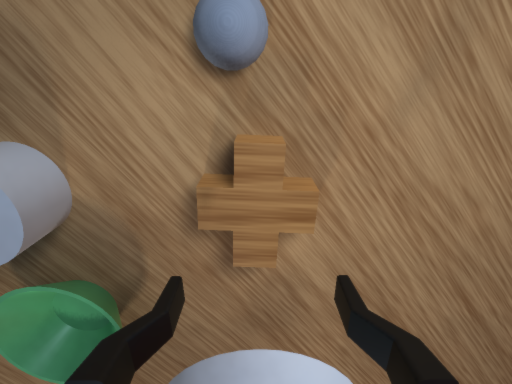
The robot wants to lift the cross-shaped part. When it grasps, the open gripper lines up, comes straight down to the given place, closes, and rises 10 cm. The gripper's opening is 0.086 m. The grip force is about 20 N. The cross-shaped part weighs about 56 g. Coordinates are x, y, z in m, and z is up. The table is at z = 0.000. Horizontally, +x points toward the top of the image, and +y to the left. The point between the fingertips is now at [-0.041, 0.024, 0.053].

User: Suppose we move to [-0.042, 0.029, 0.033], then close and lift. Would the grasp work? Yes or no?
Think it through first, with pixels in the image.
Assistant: Open fingertips: [183, 269] and [318, 268]
Their height above the table: 0.033 m
Way in: clear.
Between the pads: nothing. They close 0.008 m short of it.
Answer: No

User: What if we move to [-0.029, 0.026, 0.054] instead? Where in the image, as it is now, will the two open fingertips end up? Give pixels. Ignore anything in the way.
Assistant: [177, 274] and [334, 273]

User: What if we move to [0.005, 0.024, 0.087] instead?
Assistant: [149, 257] and [372, 256]

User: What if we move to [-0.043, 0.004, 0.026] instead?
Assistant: [224, 263] and [354, 262]
